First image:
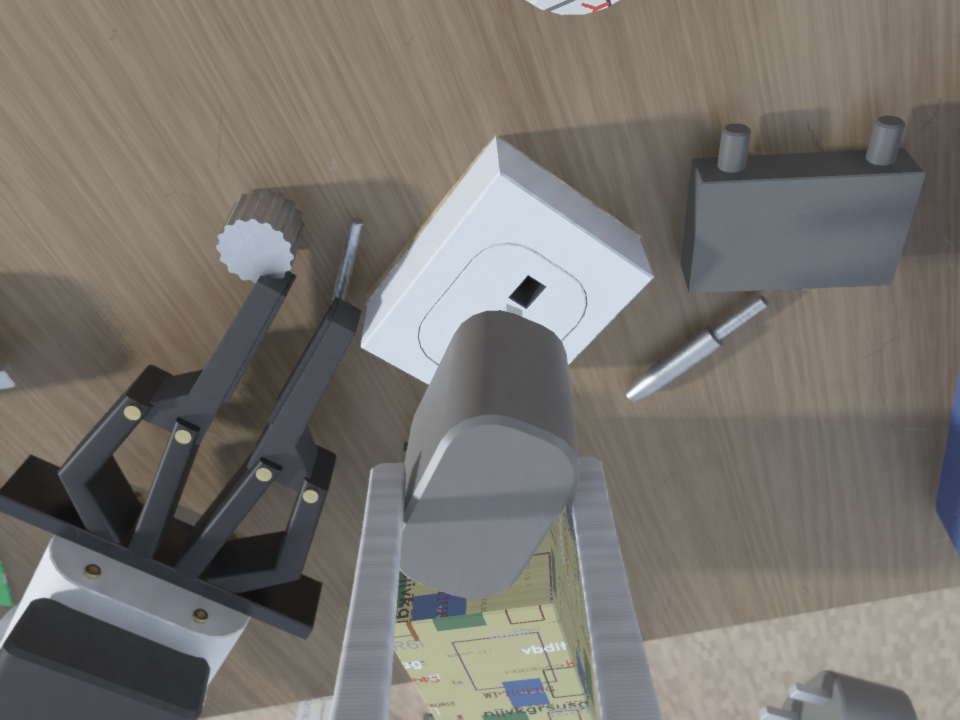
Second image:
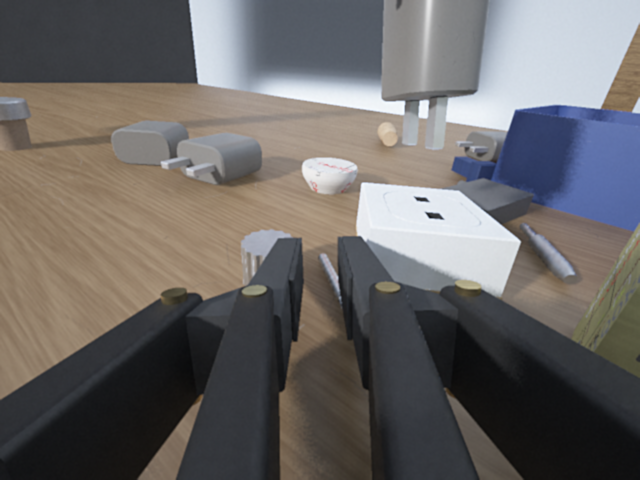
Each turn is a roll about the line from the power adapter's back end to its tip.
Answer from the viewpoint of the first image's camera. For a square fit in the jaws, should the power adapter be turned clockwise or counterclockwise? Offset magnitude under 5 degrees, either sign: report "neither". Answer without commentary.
counterclockwise
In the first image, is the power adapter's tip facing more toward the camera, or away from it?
away
